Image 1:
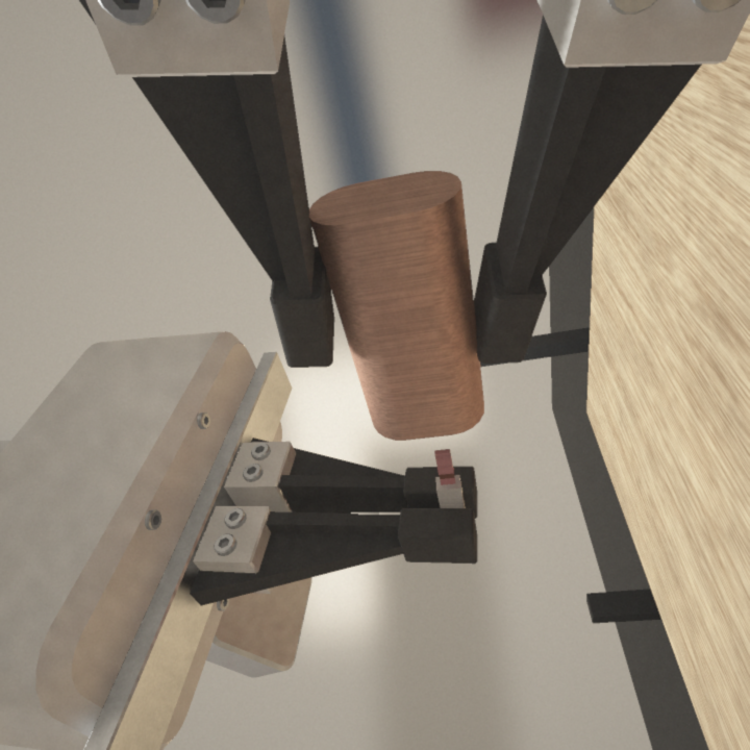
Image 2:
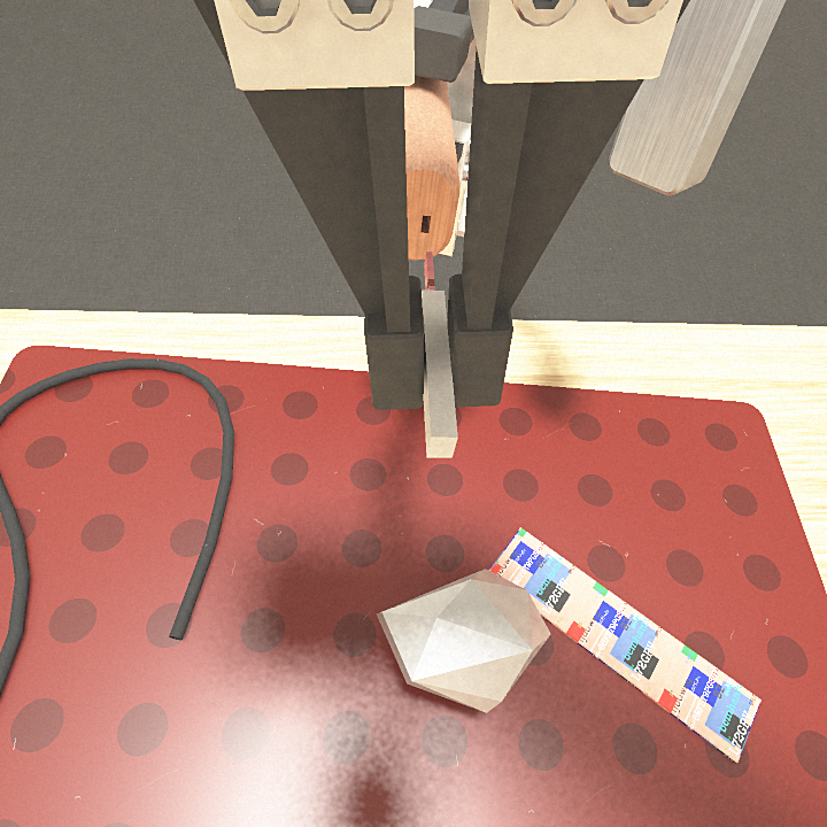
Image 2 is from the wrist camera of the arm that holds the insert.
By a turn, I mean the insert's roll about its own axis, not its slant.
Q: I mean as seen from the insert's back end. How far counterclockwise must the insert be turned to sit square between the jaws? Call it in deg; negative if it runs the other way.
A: 6

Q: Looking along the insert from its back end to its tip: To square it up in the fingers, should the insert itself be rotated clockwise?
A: no
